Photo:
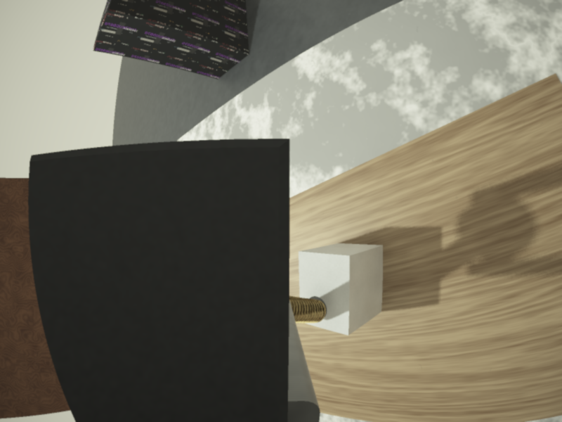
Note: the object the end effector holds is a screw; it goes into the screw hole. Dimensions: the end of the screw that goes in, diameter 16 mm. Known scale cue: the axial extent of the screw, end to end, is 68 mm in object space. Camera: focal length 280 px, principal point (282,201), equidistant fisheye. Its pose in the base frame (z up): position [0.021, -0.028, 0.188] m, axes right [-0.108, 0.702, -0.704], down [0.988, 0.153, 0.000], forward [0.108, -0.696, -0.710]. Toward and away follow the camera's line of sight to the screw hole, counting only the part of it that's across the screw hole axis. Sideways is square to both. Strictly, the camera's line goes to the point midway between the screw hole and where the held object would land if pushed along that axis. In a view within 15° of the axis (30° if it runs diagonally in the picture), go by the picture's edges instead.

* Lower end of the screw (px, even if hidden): (316,311)
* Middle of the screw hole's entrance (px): (316,308)
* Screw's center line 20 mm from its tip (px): (297,310)
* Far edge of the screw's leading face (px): (307,314)
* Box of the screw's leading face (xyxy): [307, 300, 325, 322]
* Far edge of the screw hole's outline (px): (308,312)
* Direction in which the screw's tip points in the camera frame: [0.65, 0.34, 0.68]
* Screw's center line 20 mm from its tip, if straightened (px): (295,320)
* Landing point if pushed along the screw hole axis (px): (318,310)

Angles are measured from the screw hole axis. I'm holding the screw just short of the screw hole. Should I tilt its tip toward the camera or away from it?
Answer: Toward the camera.

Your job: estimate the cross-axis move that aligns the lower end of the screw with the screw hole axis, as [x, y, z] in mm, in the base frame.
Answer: [-0.6, -2.1, 0.0]

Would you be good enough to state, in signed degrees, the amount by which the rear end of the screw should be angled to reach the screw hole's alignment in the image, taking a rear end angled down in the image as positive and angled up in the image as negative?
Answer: +16°

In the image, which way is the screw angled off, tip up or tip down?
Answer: Tip down

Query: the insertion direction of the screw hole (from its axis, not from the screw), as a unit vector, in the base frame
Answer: [0.00, 0.00, -1.00]

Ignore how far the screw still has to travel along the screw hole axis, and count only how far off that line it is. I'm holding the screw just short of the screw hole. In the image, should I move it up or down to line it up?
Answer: up

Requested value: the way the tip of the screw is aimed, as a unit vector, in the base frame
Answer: [0.34, 0.03, -0.94]

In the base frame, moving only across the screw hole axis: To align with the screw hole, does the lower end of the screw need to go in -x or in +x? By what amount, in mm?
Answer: -x, 0.6 mm

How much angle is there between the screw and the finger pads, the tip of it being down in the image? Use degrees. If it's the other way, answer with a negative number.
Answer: 20
